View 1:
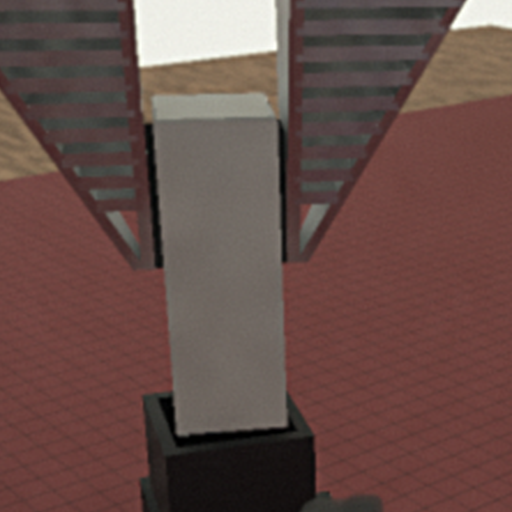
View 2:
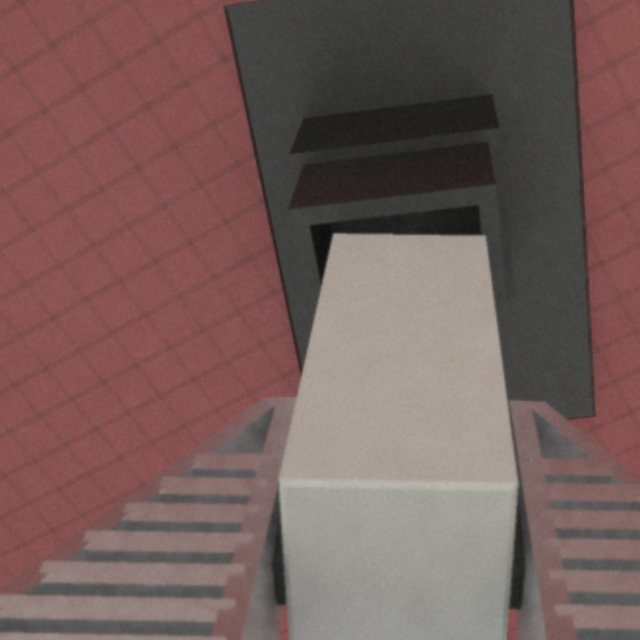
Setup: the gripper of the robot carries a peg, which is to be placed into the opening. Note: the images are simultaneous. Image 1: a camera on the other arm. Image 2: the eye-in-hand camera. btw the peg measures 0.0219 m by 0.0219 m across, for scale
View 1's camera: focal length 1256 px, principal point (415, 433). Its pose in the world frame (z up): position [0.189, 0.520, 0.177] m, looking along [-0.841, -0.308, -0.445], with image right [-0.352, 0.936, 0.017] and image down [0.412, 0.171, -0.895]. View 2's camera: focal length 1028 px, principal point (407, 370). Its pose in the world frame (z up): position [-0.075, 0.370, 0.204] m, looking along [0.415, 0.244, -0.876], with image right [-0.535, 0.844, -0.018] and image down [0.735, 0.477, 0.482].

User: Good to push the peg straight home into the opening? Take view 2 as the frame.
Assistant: No. Roll the peg 8.0 degrees counterclockwise, as seen from its back end. Then push it straight in.

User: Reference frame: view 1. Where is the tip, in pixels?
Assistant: (228, 409)

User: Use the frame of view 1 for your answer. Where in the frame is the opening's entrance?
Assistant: (225, 414)

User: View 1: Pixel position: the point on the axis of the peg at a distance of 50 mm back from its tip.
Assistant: (215, 172)

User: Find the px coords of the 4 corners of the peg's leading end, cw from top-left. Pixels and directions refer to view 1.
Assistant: (176, 392), (274, 385), (284, 427), (179, 435)

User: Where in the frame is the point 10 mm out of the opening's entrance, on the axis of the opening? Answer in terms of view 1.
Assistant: (223, 370)

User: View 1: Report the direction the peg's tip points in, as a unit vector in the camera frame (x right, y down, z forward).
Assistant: [-0.02, 0.90, 0.45]

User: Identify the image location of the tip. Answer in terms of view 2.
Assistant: (408, 302)

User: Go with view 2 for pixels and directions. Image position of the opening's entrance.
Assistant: (404, 292)

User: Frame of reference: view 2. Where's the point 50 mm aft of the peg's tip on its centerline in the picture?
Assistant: (400, 499)

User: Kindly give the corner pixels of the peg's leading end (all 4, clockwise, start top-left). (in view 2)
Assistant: (337, 236), (481, 238), (475, 364), (341, 362)

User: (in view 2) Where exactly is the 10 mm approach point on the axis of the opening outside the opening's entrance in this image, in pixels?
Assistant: (403, 321)

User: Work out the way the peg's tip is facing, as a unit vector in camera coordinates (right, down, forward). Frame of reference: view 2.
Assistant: [0.02, -0.48, 0.88]

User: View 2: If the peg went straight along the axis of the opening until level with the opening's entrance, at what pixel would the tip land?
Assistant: (409, 298)

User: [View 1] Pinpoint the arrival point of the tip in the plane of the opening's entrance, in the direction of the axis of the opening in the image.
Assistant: (229, 416)
